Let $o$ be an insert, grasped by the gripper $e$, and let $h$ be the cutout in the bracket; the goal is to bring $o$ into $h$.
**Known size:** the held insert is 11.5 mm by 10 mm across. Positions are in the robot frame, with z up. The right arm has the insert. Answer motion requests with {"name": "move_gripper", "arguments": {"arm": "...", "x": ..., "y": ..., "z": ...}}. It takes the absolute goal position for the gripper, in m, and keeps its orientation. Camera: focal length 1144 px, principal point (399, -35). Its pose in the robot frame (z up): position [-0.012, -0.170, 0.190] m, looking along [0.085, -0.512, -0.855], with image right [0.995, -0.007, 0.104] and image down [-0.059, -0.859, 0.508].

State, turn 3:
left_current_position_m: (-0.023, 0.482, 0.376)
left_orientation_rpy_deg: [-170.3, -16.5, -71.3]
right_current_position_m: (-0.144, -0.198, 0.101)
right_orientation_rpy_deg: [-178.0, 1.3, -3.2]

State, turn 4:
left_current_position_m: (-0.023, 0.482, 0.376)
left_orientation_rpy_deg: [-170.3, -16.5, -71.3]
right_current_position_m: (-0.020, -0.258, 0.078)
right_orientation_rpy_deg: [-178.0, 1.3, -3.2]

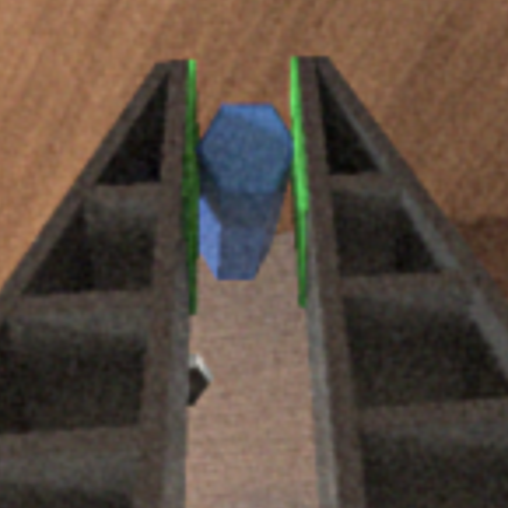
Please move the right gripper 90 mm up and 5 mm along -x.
{"name": "move_gripper", "arguments": {"arm": "right", "x": -0.025, "y": -0.258, "z": 0.168}}
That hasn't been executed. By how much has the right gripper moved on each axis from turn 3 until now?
(0.124, -0.060, -0.023)
